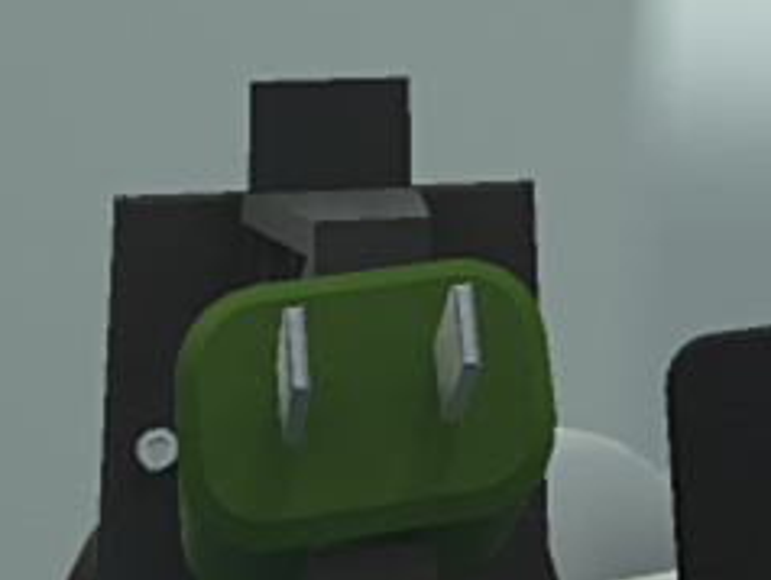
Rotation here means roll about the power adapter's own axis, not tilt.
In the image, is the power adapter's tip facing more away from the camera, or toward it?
Toward

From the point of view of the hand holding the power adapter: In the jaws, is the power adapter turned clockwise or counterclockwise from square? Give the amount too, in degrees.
Clockwise, 5°

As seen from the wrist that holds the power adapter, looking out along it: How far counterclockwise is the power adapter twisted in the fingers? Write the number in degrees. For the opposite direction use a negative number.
-5

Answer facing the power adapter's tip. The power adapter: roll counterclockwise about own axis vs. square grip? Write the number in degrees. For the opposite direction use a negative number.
5

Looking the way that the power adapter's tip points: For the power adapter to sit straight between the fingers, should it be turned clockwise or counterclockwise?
Counterclockwise
